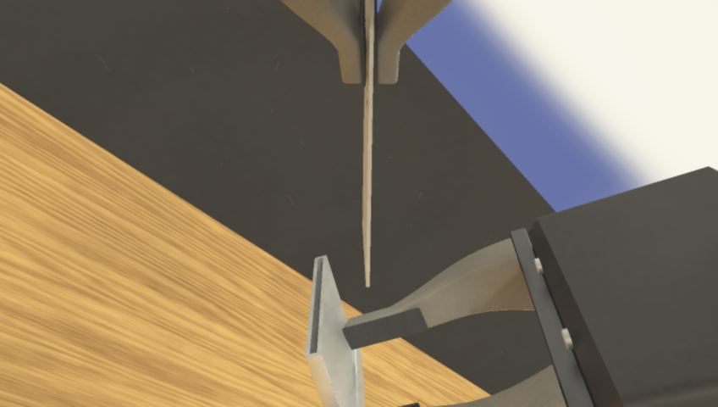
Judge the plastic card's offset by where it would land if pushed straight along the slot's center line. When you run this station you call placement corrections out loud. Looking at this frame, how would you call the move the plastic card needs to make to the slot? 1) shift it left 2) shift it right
1
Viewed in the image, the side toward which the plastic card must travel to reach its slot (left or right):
Left
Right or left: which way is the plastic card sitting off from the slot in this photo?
right
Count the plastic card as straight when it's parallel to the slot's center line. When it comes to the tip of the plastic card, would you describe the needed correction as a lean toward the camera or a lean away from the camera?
Away
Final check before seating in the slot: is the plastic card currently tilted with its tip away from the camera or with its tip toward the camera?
It is tilted with its tip 4.9° toward the camera.
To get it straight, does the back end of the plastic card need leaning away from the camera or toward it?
Toward the camera
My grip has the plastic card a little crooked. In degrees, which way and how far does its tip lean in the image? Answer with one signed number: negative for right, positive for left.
16.1°
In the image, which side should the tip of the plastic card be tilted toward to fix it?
Right
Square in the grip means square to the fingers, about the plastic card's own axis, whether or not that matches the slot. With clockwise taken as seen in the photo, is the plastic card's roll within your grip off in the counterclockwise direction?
Yes
